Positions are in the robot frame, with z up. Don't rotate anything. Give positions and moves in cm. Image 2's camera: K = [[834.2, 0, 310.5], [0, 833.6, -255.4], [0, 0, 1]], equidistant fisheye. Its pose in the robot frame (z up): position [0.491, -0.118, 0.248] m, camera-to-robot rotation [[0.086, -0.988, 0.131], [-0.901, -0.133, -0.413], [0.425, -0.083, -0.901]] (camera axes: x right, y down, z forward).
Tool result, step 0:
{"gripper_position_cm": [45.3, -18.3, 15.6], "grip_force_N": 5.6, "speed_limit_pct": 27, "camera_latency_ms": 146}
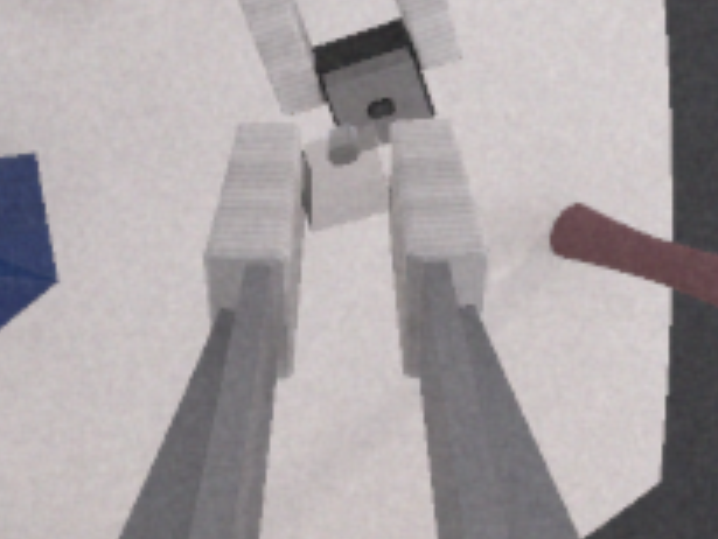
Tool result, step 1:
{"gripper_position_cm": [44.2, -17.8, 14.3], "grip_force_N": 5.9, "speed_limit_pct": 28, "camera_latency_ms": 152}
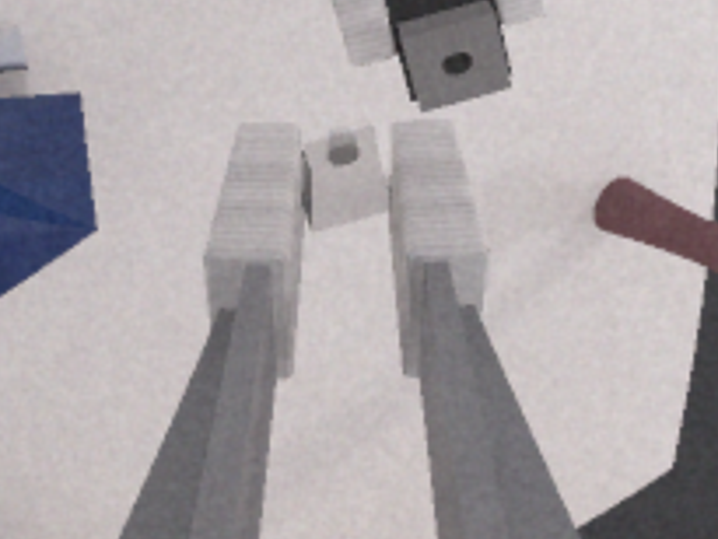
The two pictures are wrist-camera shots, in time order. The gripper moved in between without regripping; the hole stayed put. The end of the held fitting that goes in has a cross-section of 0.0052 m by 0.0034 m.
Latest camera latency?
152 ms
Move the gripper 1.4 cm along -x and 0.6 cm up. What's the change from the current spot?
[-1.4, 0.0, 0.6]
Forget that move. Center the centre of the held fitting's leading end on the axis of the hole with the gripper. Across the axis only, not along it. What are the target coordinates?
[45.2, -19.6, 15.4]
